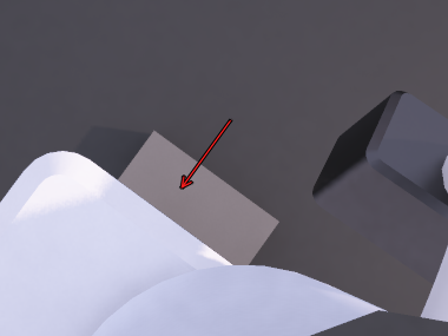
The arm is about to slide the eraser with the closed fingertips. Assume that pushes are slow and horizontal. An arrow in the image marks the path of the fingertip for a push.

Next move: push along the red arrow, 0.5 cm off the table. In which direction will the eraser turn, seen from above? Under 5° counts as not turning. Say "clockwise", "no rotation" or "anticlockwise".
anticlockwise
